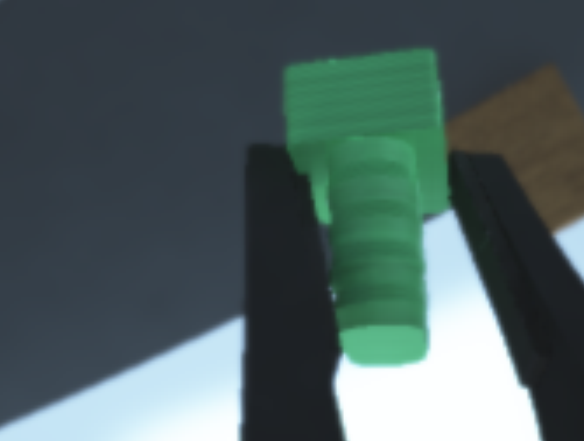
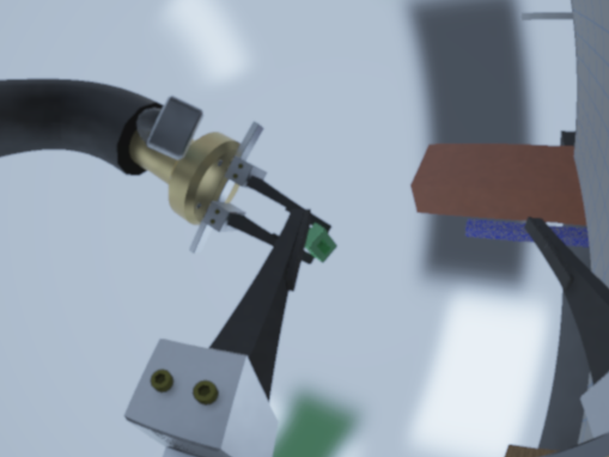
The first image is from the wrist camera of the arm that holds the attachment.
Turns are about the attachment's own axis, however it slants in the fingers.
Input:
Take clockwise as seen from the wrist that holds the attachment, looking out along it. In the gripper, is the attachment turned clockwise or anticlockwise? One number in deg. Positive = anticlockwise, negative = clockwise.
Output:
19.2
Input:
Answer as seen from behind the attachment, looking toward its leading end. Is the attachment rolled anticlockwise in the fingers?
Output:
yes
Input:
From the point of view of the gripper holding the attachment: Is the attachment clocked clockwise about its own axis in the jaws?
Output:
no
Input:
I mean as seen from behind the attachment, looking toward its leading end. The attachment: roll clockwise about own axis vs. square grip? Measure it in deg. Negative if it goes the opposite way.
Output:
-19.2
